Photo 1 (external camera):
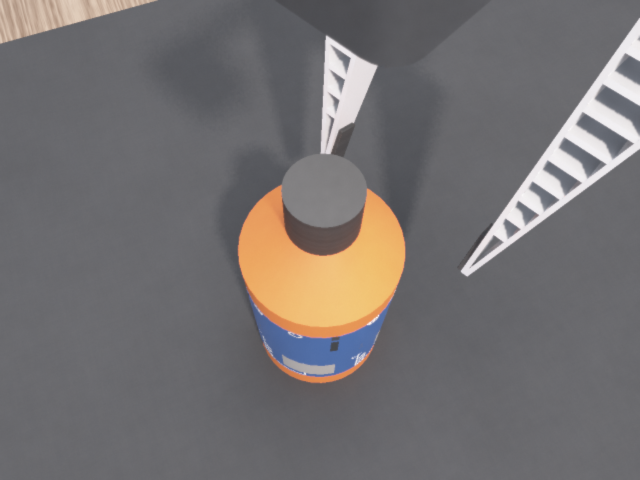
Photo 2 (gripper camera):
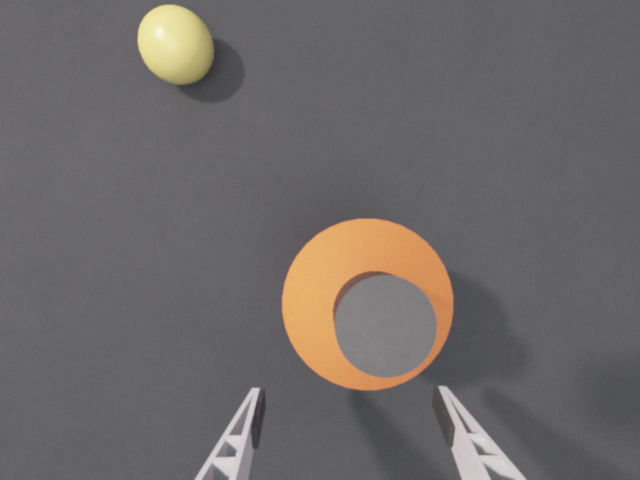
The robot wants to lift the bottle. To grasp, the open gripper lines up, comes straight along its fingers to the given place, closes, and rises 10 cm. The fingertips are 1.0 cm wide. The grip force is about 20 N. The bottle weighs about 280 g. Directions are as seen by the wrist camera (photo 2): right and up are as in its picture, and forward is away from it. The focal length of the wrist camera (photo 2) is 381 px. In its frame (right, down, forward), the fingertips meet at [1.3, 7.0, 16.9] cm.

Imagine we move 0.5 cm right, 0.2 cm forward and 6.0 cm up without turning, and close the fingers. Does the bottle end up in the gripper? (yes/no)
yes

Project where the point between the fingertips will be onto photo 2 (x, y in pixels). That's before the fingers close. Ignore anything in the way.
[360, 261]

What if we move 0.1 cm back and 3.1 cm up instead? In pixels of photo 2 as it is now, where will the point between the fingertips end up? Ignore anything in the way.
[349, 326]

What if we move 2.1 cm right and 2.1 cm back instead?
[406, 418]

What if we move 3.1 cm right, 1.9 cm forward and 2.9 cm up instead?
[409, 322]

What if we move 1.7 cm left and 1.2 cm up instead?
[310, 369]

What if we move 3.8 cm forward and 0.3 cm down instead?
[343, 372]

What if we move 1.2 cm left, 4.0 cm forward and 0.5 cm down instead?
[320, 376]

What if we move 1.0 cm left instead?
[326, 396]
